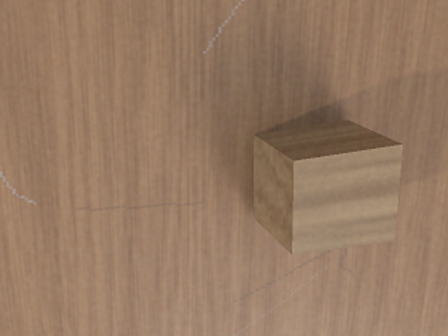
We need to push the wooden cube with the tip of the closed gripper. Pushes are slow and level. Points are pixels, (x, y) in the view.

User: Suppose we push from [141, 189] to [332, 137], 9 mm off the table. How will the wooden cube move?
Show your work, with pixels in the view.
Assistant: In the view, it goes mostly right.
The center of mass is at [321, 185]. Projected to the push's height, it's at [316, 182].
The push's line passes above the center of mass.
Pushing right, above the center of mass, turns it clockwise.
Answer: It slides, and turns clockwise by about 35° (seen from above).
